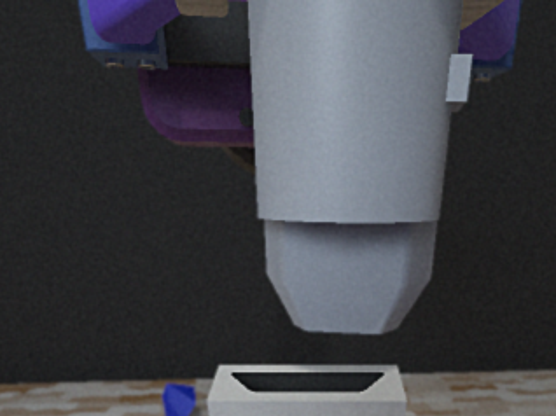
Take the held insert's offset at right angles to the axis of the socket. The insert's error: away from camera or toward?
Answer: Away from the camera.

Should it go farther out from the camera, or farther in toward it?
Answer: Farther in toward the camera, 4 mm.

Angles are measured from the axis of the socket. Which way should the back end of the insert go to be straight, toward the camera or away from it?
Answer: Toward the camera, by 9°.

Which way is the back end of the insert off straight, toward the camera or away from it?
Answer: Away from the camera, by 9°.

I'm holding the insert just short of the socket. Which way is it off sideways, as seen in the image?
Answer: Right.
